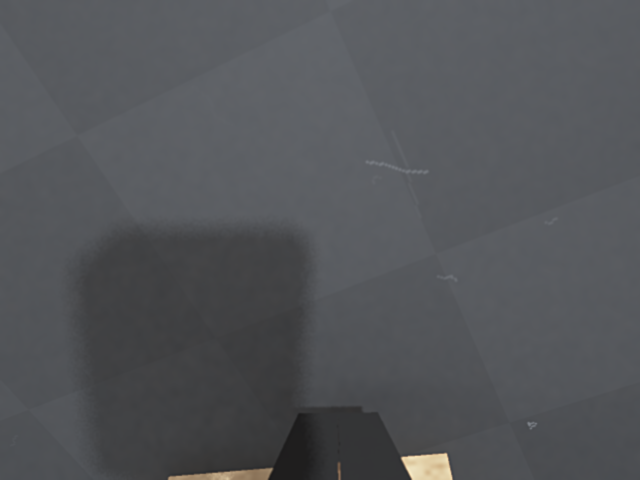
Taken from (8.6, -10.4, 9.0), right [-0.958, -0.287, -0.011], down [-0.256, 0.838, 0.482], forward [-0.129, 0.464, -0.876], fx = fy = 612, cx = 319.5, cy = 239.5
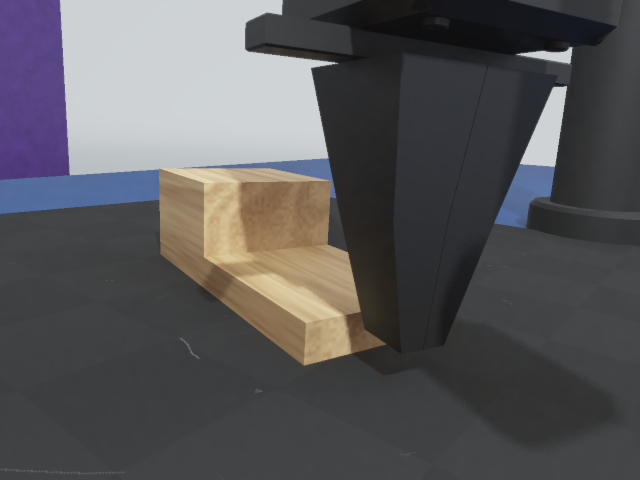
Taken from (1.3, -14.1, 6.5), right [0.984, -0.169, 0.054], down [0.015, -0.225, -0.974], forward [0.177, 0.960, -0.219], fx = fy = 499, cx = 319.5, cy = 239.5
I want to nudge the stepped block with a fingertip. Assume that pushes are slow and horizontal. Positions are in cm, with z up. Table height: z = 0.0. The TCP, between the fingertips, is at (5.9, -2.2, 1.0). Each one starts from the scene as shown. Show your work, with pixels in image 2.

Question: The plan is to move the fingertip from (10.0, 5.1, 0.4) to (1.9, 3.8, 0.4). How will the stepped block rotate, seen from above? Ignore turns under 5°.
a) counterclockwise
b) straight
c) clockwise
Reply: Center of mass: (259, 236)
Path: (437, 279) to (246, 289)
Looking along the push, its line passes 3.4 cm left of the center of mass.
Pushing on the left turns it clockwise.
Answer: c

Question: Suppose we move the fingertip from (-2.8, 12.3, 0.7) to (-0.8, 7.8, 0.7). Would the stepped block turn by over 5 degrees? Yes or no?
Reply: Center of mass: (259, 236)
Path: (150, 231) to (183, 254)
Looking along the push, its line passes 2.9 cm right of the center of mass.
Pushing on the right turns it counterclockwise.
Answer: Yes

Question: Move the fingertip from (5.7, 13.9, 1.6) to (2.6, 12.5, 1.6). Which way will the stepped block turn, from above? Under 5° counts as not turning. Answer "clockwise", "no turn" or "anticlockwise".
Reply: Center of mass: (259, 236)
Path: (308, 214) to (256, 217)
Looking along the push, its line passes 4.6 cm right of the center of mass.
Pushing on the right turns it counterclockwise.
Answer: anticlockwise

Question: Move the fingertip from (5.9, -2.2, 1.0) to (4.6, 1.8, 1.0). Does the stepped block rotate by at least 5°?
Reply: Center of mass: (259, 236)
Path: (402, 340) to (327, 292)
Looking along the push, its line passes 0.2 cm right of the center of mass.
That leaves almost no lever to turn it.
Answer: No.
